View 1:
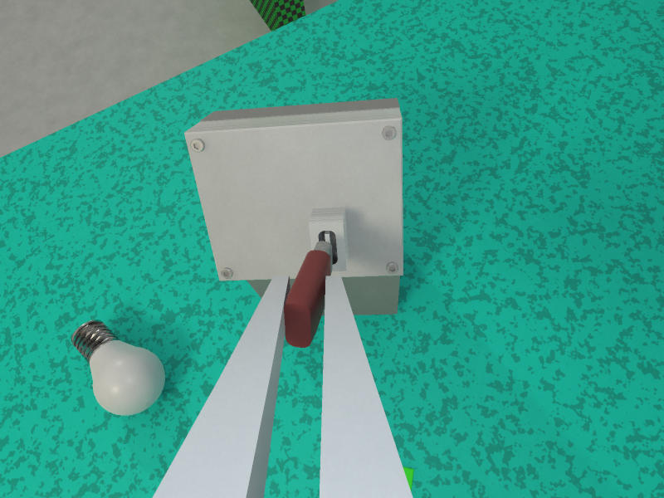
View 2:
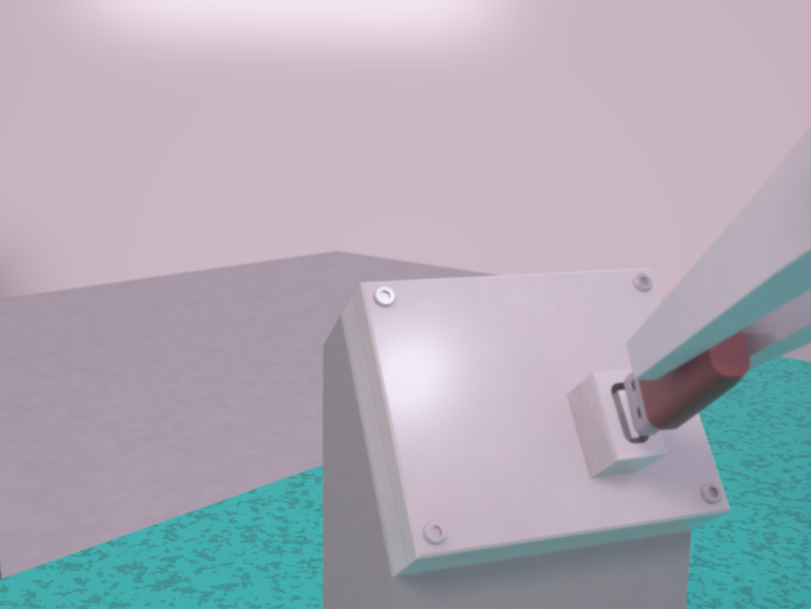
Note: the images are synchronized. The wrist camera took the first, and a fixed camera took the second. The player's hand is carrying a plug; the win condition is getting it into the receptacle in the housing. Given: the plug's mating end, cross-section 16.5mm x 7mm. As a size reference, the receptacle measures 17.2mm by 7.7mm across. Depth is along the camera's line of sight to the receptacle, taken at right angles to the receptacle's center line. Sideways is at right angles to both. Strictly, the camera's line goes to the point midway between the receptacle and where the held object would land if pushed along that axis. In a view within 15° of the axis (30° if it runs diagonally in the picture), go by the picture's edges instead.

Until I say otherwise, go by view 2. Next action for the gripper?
Tilt the plug's tail end 6.0° away from the viewer, pivoting on its tip. Roll it 4.8° anticlockwise, as seen from its tail end. Move the plug 1.3 mm away from the viewer. Then slide it straight in.
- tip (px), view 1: [324, 257]
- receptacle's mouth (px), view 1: [328, 248]
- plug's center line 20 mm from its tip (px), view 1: [314, 283]
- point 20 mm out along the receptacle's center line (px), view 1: [323, 271]
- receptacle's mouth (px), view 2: [629, 412]
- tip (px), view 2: [640, 405]
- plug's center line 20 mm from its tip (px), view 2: [673, 377]
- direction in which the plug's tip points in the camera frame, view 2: [-0.19, 0.42, 0.89]
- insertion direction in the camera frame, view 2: [-0.30, 0.44, 0.85]
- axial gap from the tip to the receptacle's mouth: 7.5 mm
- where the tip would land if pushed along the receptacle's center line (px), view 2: [627, 415]
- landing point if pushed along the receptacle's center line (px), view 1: [325, 249]
